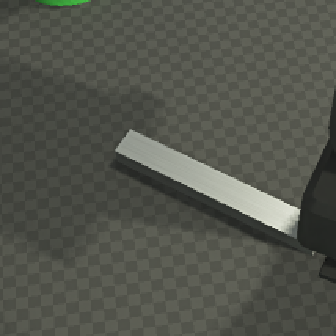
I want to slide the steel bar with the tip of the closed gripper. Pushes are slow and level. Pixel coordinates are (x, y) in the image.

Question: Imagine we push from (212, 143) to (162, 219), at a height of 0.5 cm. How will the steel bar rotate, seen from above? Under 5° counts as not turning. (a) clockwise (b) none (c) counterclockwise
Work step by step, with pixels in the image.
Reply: In the image, it goes mostly down.
The center of mass is at (218, 190).
The push's line passes left of the center of mass.
Pushing down, left of the center of mass, turns it counterclockwise.
Answer: c
